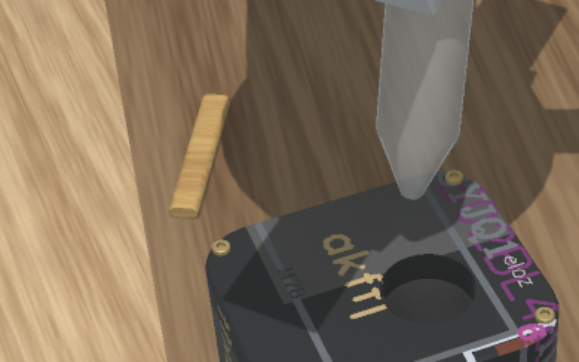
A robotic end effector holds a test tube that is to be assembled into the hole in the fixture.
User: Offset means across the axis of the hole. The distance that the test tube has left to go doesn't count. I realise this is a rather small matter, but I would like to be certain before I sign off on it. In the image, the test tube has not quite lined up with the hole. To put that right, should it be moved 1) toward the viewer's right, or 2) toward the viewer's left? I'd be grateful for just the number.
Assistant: 1
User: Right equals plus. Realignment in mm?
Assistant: 2.9 mm
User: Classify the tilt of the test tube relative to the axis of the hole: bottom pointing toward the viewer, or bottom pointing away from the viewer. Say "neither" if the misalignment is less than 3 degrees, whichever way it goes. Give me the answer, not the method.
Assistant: Toward
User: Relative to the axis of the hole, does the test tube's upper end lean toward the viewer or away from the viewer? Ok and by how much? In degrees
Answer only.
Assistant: Away, 12 degrees
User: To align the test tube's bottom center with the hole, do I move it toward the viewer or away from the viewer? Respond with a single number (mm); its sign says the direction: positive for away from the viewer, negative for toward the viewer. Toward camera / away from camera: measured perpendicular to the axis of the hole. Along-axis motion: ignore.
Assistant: -10.7
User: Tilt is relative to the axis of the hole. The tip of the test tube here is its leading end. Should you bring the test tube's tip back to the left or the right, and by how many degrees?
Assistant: The right, 6°
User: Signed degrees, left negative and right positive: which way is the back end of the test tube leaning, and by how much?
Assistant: +6°
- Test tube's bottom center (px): [411, 194]
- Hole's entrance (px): [427, 288]
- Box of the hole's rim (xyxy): [379, 253, 475, 323]
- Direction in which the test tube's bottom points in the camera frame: [-0.05, 0.86, 0.51]
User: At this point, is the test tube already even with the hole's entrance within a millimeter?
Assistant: No
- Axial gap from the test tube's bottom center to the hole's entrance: 18.1 mm
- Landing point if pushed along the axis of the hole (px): [413, 253]
